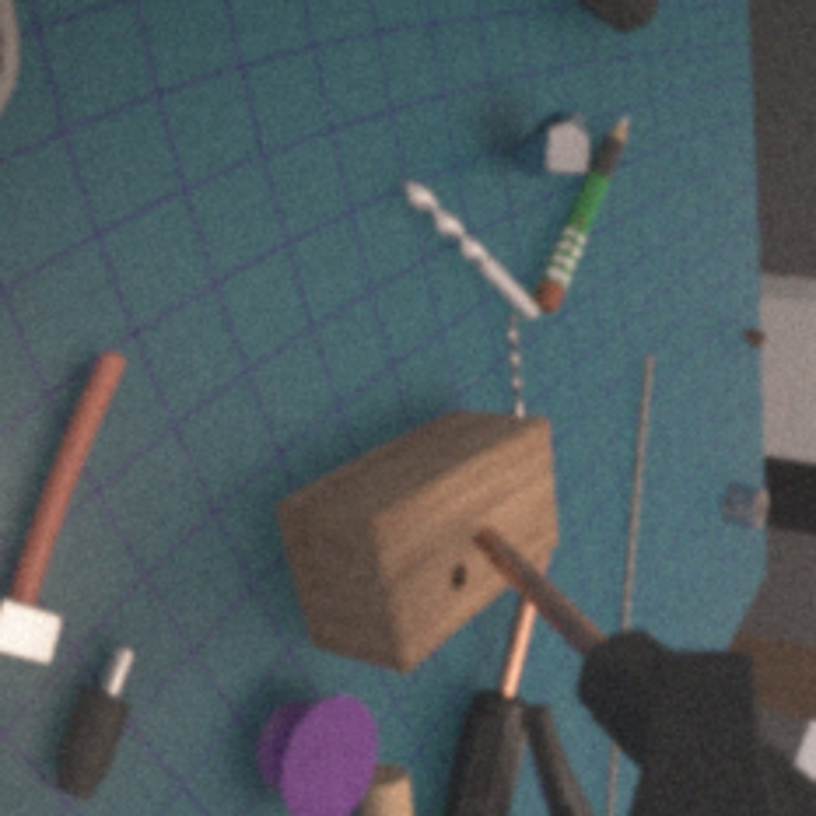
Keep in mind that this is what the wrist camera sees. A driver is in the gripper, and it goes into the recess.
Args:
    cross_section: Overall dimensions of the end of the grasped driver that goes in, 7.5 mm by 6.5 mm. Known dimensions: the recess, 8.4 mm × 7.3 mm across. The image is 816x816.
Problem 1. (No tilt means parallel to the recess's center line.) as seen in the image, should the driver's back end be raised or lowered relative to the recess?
it should be raised.

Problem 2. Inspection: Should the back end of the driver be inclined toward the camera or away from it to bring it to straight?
The back end should be inclined 15° away from the camera.

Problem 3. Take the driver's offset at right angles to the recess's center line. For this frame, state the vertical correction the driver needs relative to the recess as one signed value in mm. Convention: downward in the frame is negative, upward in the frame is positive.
-11.8 mm
